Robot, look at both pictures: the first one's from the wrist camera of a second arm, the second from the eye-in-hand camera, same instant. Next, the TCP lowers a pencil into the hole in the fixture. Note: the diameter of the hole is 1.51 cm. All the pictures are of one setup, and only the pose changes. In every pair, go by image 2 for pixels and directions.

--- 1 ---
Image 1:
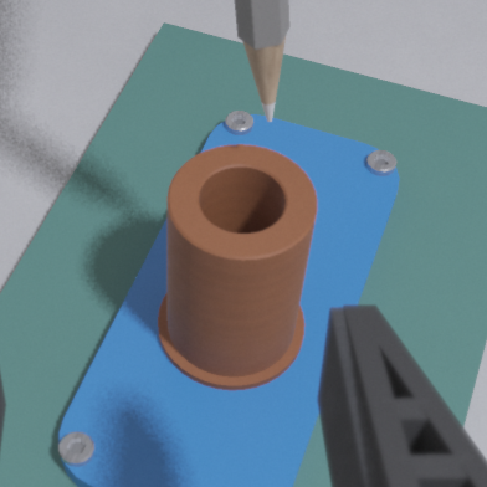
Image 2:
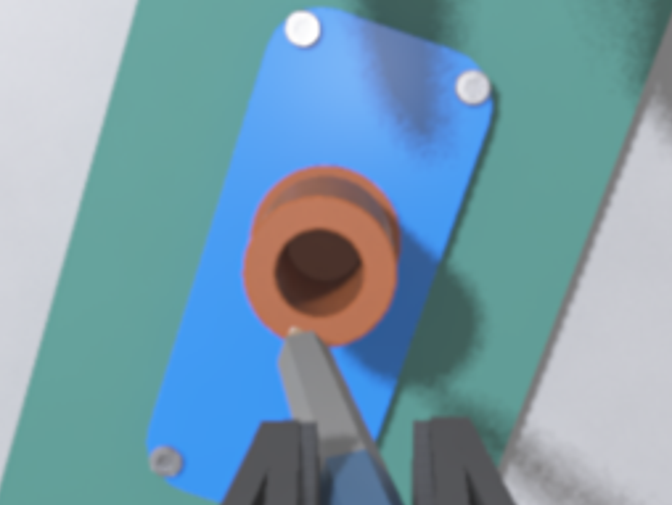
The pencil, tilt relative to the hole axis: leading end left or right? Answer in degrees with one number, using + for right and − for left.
-7
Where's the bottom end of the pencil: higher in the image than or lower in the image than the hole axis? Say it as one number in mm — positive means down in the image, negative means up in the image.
7.0
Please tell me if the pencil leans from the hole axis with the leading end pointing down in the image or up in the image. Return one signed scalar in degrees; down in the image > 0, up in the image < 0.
0
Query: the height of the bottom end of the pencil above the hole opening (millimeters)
12.3 mm

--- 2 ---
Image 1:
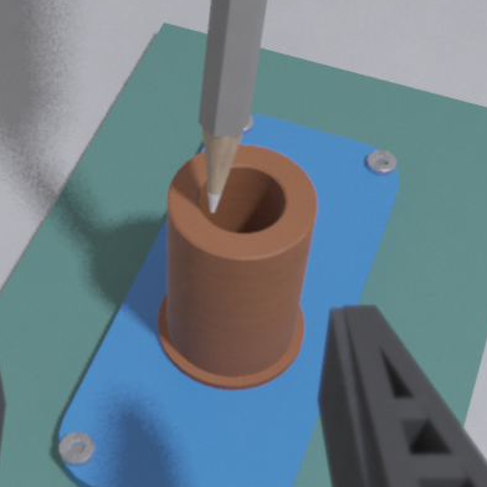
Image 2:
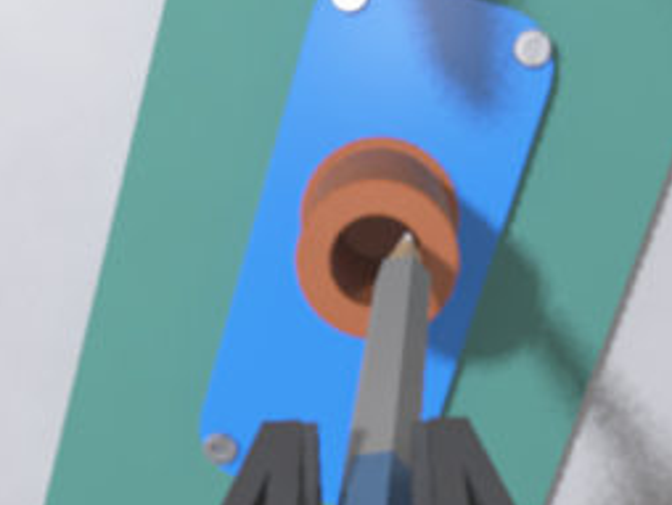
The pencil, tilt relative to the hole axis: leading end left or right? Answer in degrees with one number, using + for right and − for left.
3
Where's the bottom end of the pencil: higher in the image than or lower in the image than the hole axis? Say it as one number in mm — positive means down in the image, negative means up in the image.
-4.6
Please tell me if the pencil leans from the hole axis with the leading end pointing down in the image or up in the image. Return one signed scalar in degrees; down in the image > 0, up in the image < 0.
-8
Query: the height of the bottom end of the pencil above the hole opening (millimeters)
1.5 mm

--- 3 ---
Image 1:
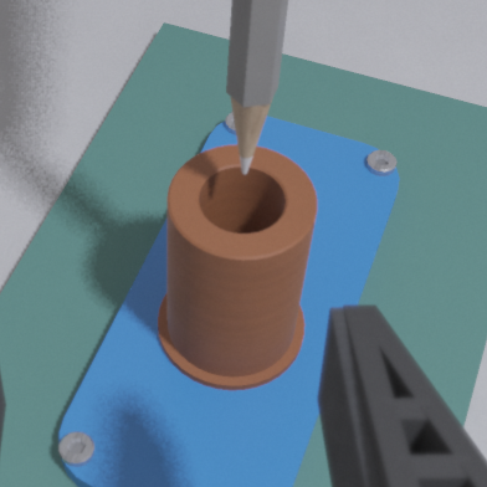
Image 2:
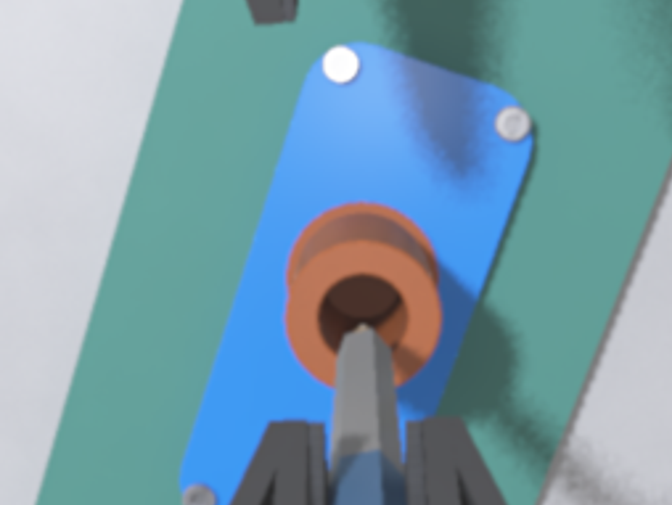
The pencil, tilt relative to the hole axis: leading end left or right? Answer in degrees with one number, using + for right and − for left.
0
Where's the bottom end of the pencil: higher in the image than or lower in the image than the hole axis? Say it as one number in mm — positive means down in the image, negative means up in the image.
0.0
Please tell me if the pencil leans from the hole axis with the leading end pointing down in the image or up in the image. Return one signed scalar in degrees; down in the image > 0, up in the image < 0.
0
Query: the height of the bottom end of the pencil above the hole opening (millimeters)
6.8 mm
